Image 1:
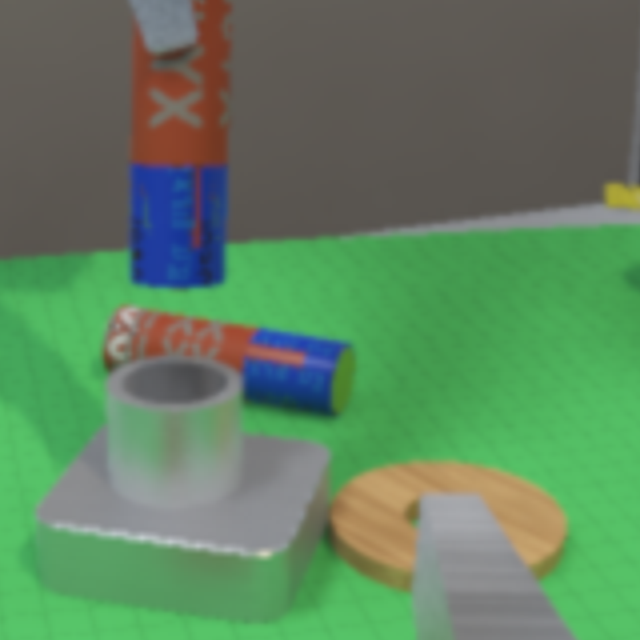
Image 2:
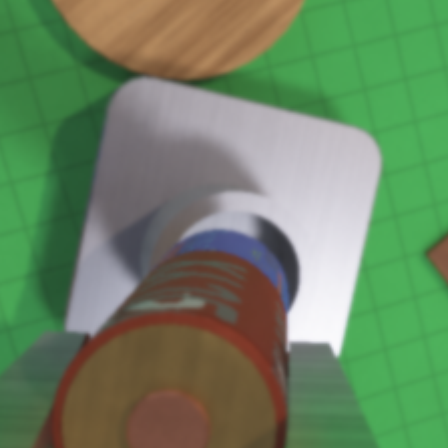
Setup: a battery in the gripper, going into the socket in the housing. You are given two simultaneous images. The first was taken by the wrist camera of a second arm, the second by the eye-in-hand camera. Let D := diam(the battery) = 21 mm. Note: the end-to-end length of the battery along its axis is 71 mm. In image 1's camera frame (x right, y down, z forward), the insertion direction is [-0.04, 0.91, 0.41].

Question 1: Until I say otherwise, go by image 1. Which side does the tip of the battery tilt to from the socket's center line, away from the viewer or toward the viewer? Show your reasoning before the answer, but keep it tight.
If it were straight, the battery would be seen about 70° from end-on
It's seen about 82° from end-on
Its rear end leans 82 - 70 = 12° away from the viewer, so its tip points toward the viewer
=> toward
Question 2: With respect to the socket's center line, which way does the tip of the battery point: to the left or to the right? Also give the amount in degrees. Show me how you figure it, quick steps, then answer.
Tip at [177, 282]
50 mm back along its center line: [181, 51]
If it were straight, that would be at [177, 55]
The difference has a component of 4.1 px to the right
At about 4.76 px/mm, that's 4.1 / 4.76 = 0.9 mm
Its rear end leans asin(0.9 / 50) = 1° that way, so its tip points to the left
=> left, 1°
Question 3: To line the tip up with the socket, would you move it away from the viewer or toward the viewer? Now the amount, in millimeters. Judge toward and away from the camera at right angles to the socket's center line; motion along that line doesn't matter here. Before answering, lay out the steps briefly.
Image 1: tip at [177, 282], socket at [174, 382]
Image 2: tip at [220, 295], socket at [235, 277]
Let g be the gap along the axis, d the offset away from image 1's camera, and s the offset to the right in image 1
s ≈ 0.9 mm
In image 1 it looks 21.6 mm out along the axis: 0.92 g + 0.4 d = 21.6
In image 2 it looks -3.7 mm across the axis (right is positive): -0.78 d + 0.62 s = -3.7
Solving: g = 21.1 mm, d = 5.5 mm
=> toward, 5.5 mm
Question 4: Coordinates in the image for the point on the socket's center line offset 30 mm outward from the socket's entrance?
[173, 252]
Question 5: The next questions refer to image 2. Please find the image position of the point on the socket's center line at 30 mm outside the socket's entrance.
[264, 307]
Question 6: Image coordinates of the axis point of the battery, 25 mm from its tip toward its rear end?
[208, 327]
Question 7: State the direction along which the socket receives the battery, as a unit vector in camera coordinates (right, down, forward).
[-0.25, -0.15, 0.96]
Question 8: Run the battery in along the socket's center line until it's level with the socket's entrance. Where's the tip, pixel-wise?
[204, 275]
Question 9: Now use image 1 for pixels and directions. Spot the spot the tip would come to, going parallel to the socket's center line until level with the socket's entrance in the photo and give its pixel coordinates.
[178, 372]
